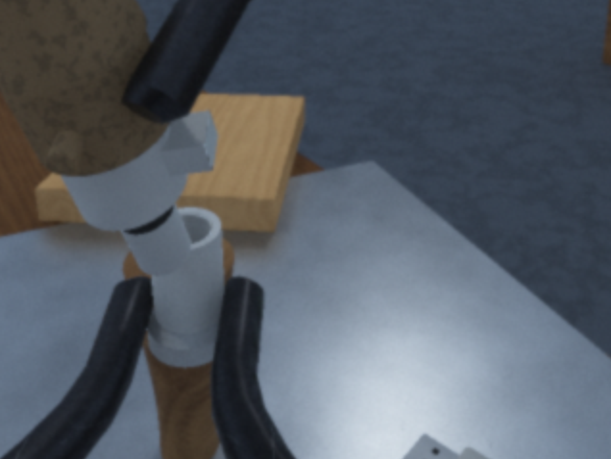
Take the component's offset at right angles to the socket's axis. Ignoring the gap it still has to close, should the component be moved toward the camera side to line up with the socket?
No
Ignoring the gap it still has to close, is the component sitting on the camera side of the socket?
Yes
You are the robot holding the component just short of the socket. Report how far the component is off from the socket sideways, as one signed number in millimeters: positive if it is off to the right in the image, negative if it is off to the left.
-3.3 mm
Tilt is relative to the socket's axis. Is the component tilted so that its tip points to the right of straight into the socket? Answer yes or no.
yes
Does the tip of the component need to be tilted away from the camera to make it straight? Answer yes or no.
no
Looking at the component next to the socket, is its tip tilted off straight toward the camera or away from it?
Its tip is tilted off away from the camera.
